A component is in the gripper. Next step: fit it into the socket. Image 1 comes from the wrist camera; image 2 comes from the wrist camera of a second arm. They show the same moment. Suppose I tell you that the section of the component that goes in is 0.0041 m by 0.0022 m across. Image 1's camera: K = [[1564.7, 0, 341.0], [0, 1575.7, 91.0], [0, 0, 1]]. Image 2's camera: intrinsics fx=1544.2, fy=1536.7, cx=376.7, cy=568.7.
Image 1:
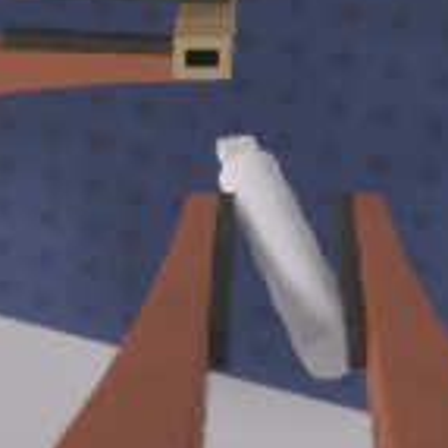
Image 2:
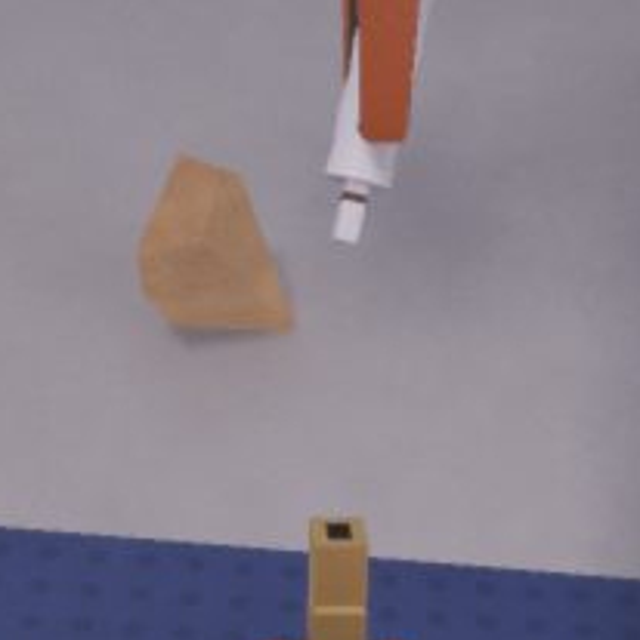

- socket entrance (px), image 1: (202, 58)
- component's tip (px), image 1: (234, 144)
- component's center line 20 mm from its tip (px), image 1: (284, 248)
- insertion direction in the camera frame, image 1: [-0.04, -0.34, 0.94]
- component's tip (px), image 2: (343, 242)
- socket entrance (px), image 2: (338, 531)
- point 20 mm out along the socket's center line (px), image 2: (342, 352)
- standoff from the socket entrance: 30.2 mm
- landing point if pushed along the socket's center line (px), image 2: (337, 512)
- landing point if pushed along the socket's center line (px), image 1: (239, 60)

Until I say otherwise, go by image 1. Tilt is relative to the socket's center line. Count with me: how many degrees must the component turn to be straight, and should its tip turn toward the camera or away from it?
12 degrees, away from the camera.

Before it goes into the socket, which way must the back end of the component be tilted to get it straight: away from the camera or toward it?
The back end must be tilted 12° toward the camera.

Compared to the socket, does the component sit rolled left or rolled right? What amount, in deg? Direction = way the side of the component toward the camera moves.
0°

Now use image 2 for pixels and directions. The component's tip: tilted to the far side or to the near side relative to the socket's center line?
near side
